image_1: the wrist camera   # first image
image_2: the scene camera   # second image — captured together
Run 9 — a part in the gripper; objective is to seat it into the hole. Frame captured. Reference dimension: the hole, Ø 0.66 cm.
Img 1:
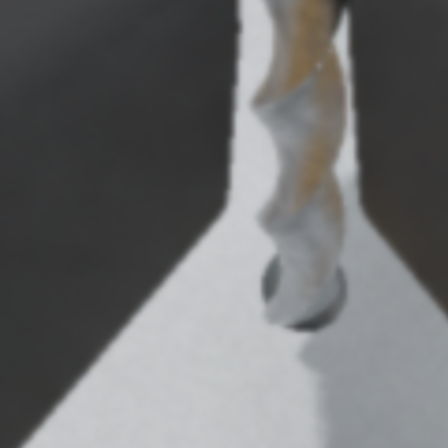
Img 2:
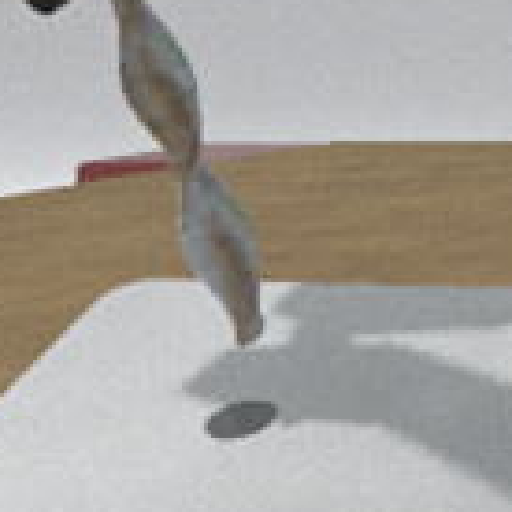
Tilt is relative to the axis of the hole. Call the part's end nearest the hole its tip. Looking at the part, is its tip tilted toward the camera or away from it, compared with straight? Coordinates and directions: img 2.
toward

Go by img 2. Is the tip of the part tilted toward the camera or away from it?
toward

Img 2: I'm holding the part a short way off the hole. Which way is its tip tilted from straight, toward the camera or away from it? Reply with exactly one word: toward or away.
toward

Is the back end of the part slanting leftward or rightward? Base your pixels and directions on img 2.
It slants leftward.

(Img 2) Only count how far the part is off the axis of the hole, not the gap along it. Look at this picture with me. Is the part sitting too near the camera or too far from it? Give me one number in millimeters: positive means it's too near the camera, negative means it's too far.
+2.7 mm

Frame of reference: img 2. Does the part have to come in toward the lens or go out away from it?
out

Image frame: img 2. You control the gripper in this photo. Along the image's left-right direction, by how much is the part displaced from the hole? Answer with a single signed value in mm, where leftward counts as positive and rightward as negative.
-2.7 mm

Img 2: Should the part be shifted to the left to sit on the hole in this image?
Yes
